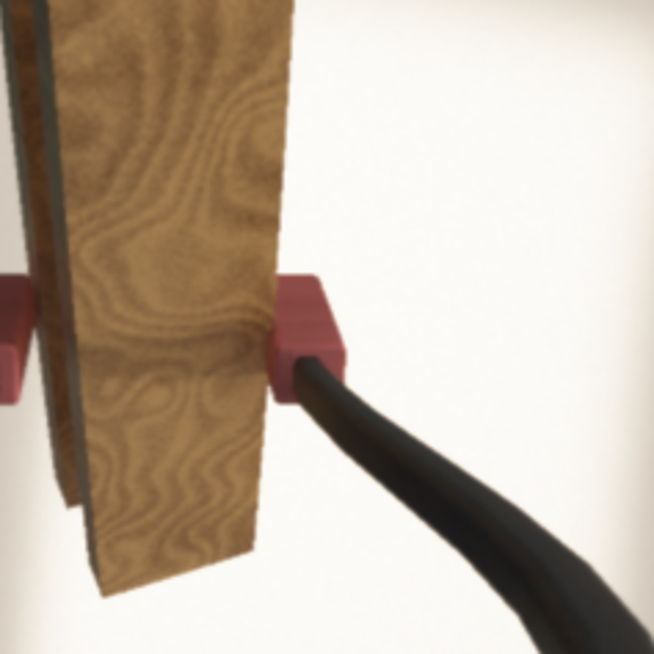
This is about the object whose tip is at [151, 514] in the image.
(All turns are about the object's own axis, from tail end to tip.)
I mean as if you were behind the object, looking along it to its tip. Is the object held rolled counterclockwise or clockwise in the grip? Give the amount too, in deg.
20° counterclockwise
